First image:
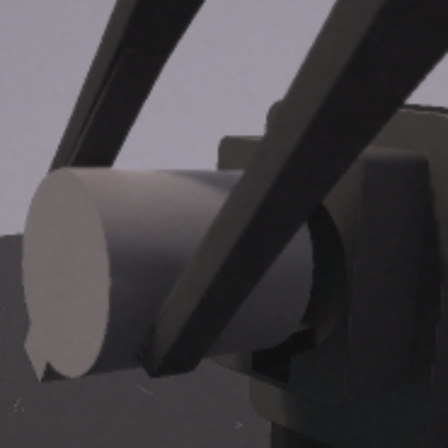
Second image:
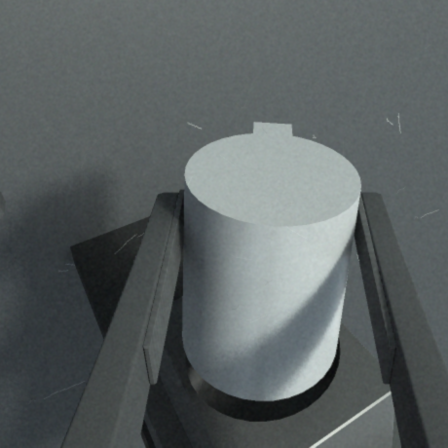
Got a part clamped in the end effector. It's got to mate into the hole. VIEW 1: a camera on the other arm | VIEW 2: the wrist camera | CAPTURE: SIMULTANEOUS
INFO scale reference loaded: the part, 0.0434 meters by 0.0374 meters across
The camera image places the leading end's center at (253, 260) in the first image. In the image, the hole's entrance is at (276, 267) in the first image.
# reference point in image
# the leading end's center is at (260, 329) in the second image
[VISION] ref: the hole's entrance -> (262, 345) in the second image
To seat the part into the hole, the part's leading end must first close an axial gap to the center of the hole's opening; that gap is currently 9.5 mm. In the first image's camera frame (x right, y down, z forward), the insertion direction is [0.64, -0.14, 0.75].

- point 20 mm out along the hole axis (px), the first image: (209, 278)
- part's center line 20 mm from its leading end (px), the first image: (172, 265)
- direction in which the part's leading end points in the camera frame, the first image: [0.73, -0.09, 0.68]
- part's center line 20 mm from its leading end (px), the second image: (265, 263)
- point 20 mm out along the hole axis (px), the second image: (258, 286)
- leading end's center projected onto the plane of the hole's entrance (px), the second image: (262, 357)
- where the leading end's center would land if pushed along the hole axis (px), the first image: (283, 255)
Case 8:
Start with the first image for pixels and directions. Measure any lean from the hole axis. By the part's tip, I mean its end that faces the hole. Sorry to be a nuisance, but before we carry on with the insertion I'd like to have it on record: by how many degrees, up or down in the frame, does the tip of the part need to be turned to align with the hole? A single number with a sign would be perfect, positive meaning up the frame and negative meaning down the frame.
+4°
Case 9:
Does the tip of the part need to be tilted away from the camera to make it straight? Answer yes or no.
yes
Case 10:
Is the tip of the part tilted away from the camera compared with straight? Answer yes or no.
no
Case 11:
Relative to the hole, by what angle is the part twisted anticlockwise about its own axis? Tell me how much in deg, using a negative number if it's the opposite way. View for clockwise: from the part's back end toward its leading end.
-32
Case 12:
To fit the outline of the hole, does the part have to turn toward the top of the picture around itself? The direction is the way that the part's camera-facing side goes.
yes
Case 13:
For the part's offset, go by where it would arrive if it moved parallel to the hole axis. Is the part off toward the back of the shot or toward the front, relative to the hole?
Toward the front
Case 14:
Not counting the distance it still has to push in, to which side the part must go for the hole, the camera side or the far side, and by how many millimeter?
To the far side, 2.7 mm.
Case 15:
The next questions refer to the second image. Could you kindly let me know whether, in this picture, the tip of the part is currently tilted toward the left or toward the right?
The tip is tilted toward the left.
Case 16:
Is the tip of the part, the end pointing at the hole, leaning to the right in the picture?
No
